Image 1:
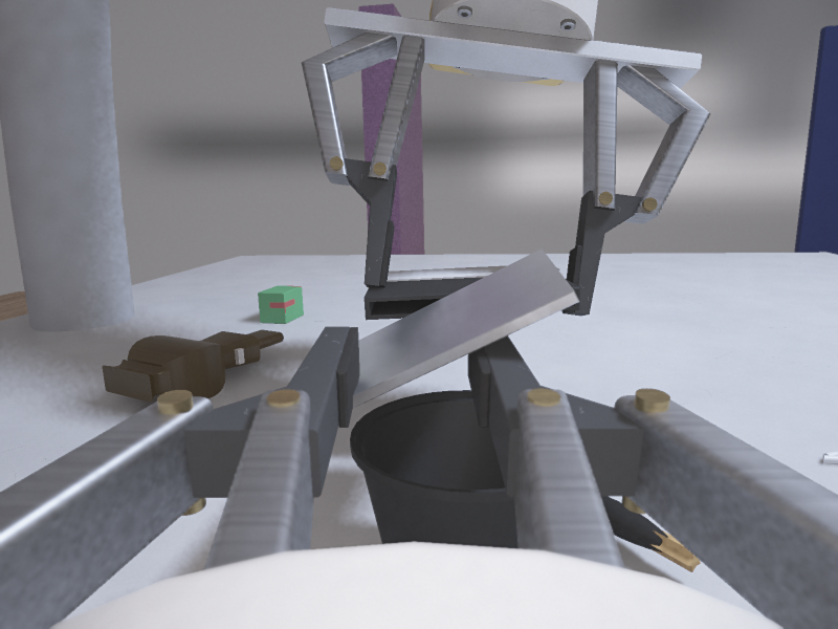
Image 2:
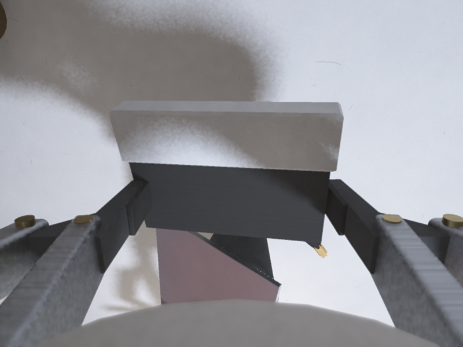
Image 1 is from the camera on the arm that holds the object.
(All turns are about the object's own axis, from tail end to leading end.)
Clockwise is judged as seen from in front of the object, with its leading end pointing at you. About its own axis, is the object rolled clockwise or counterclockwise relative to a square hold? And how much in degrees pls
clockwise, 28°

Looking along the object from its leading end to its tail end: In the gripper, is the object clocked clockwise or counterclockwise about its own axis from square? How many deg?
clockwise, 28°
